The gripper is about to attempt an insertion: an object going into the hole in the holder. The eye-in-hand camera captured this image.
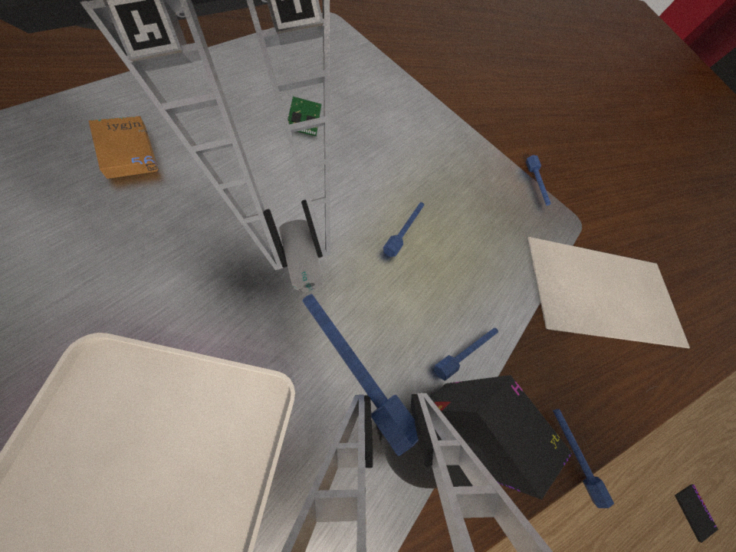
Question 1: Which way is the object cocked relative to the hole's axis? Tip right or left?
Left

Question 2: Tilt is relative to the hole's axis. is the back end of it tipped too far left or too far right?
right

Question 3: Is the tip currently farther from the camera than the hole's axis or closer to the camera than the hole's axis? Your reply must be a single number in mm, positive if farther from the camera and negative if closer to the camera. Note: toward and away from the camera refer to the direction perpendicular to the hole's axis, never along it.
-5.7

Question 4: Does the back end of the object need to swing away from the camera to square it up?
Yes

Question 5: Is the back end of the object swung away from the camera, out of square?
No

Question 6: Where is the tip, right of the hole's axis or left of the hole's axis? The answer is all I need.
Left

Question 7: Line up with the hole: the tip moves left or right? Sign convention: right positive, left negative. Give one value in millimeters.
2.0

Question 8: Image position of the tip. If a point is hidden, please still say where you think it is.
(307, 298)

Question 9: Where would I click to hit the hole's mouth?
(309, 285)

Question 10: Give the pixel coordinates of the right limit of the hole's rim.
(315, 284)

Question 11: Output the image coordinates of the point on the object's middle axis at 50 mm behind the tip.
(380, 400)

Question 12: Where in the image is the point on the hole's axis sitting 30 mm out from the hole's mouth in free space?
(325, 351)

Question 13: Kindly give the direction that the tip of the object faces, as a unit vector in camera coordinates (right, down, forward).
[-0.60, -0.74, 0.30]

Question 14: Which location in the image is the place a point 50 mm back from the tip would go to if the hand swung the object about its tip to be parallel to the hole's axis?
(338, 423)

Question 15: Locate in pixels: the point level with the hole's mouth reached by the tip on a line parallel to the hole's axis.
(303, 282)
